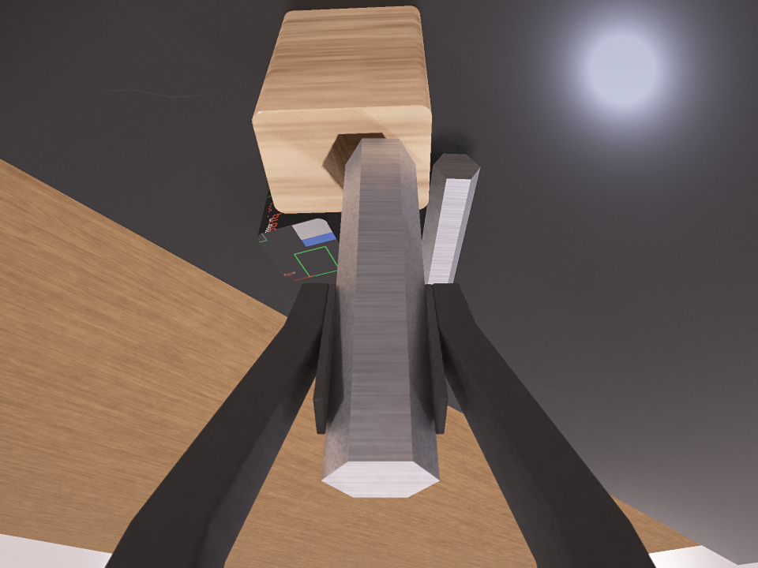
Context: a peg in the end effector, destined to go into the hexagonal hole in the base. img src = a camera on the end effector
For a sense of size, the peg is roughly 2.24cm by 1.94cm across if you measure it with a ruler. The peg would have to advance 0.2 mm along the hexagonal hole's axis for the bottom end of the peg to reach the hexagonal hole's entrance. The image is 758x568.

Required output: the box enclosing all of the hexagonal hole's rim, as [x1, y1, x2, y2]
[323, 133, 400, 193]
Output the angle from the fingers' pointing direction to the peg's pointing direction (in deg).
14 degrees
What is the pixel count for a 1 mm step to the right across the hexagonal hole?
3.1
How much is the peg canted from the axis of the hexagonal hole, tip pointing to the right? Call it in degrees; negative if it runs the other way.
0
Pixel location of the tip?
[380, 165]
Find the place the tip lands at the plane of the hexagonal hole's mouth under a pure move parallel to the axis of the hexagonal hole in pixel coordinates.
[380, 164]
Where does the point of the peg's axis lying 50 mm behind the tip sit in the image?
[380, 284]
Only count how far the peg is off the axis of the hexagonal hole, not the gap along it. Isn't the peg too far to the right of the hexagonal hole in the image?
Yes
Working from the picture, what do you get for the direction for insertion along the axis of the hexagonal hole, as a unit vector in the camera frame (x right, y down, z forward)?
[0.00, -0.76, 0.65]
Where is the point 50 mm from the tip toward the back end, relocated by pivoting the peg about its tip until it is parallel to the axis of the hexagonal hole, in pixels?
[379, 284]
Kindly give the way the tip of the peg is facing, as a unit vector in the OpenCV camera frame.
[0.00, -0.76, 0.65]
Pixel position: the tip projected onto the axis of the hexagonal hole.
[362, 165]
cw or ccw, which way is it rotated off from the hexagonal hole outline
cw
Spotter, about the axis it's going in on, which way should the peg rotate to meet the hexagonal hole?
Counterclockwise
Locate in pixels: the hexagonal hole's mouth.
[362, 165]
